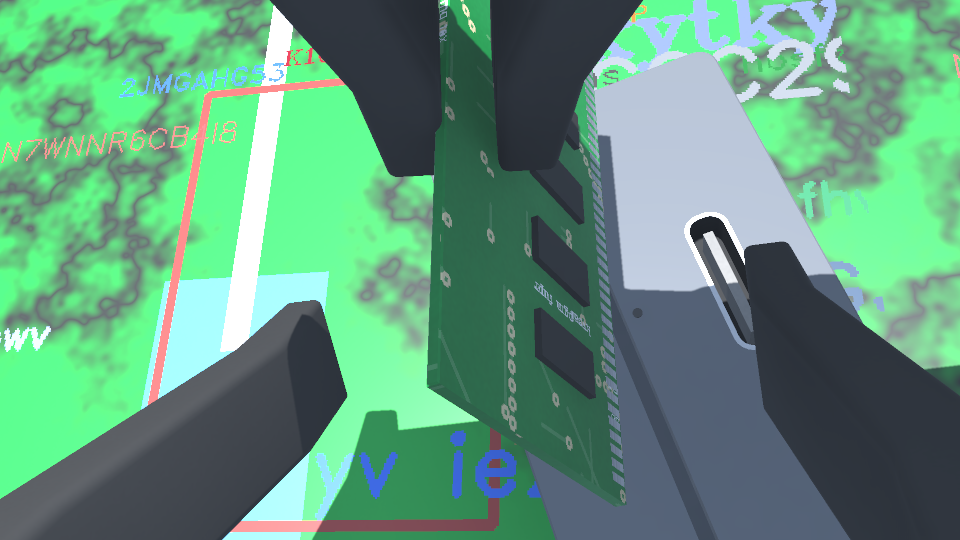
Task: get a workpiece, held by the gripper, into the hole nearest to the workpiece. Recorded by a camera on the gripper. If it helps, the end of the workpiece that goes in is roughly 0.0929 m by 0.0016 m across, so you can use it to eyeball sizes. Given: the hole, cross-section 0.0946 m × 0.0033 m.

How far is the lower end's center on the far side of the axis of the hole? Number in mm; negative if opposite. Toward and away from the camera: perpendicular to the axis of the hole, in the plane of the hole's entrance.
-1.6

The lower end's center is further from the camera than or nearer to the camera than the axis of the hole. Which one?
nearer

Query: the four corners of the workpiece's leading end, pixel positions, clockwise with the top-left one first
(581, 24), (589, 20), (625, 488), (614, 490)

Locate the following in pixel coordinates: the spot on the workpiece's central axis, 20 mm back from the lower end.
(540, 154)

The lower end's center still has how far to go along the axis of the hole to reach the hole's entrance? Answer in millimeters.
46.2 mm

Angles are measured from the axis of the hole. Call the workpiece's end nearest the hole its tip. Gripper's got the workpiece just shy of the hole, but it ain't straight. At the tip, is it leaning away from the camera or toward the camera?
Toward

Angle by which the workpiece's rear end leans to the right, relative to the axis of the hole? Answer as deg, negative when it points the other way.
-20

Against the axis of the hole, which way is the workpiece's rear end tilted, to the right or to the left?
left

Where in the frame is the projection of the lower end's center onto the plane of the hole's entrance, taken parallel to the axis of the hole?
(620, 328)

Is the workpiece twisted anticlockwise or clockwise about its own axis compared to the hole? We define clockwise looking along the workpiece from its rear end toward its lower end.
clockwise

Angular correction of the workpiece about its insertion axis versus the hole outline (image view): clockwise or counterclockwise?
counterclockwise

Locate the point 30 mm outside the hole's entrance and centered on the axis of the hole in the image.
(604, 256)

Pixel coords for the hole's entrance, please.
(616, 321)

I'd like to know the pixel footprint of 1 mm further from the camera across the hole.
4.6
